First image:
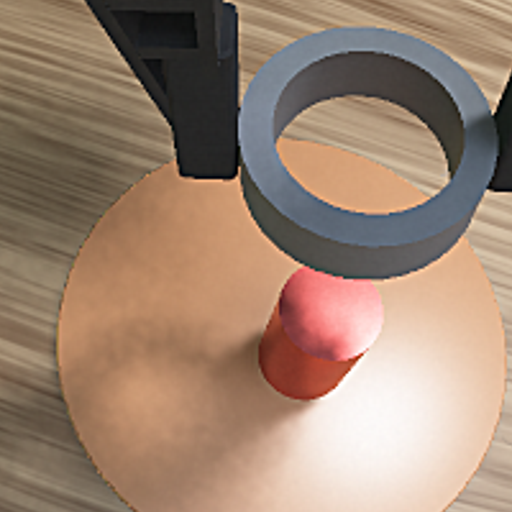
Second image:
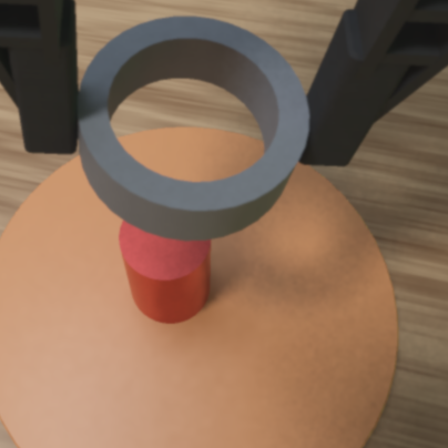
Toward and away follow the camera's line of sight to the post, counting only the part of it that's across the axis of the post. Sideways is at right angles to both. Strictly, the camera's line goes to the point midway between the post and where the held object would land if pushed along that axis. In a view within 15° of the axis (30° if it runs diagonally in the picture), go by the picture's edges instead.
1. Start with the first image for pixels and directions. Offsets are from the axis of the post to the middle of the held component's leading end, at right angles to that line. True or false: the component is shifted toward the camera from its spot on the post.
False
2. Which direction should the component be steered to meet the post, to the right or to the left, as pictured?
It should be steered to the right.
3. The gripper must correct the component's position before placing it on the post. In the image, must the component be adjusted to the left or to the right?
To the right
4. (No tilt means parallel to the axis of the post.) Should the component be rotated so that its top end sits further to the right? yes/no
yes
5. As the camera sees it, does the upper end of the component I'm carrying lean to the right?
No
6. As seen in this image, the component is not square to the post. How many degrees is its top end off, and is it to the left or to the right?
7 degrees, to the left
